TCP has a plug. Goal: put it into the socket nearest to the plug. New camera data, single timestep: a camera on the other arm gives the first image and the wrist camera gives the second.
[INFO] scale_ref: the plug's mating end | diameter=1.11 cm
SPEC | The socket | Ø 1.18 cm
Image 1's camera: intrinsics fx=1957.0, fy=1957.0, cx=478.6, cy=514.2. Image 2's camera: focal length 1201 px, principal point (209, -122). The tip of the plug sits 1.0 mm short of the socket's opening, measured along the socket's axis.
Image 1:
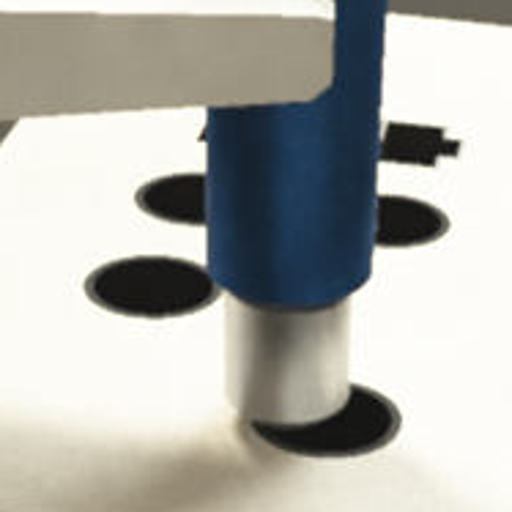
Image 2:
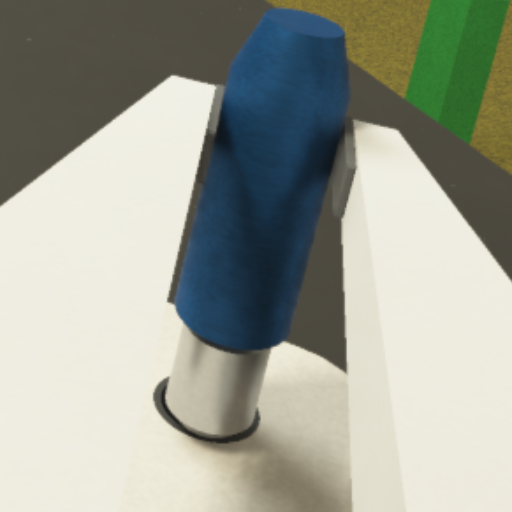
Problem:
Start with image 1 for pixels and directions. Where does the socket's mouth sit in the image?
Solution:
(326, 417)

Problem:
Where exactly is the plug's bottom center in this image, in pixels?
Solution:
(285, 406)

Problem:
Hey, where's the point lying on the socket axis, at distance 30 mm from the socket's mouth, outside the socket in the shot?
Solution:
(339, 101)

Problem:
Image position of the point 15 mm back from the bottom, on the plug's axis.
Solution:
(289, 255)

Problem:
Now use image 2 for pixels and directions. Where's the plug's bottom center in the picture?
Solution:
(206, 416)

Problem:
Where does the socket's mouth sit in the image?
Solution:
(206, 406)

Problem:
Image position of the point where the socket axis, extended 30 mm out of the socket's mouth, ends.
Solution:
(260, 188)

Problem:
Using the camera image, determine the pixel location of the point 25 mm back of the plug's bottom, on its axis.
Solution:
(253, 231)

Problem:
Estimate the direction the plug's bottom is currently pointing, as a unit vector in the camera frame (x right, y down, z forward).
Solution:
[-0.22, 0.96, 0.18]

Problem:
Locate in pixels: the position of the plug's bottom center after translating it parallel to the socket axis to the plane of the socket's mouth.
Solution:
(205, 424)

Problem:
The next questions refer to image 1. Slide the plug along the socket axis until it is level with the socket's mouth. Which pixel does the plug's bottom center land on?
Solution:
(285, 416)

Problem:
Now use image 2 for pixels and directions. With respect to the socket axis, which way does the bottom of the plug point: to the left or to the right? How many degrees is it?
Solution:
0 degrees

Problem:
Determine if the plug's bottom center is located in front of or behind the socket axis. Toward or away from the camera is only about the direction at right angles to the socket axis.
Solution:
in front

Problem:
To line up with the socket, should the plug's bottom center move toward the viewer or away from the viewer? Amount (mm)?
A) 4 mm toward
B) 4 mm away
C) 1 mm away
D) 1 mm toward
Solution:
B
